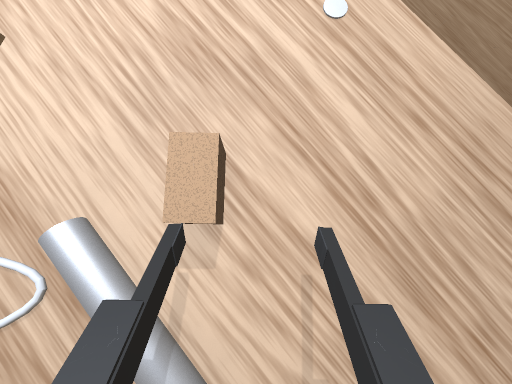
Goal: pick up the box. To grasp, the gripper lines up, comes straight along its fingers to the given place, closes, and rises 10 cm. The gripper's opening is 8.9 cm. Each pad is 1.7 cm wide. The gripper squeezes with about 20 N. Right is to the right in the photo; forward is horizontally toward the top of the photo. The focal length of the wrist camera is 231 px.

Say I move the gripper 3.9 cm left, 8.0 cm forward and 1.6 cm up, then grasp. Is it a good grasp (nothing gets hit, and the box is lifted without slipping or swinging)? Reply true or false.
false

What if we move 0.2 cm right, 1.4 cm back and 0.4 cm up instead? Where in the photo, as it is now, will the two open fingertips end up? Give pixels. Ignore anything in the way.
(184, 255) and (321, 258)
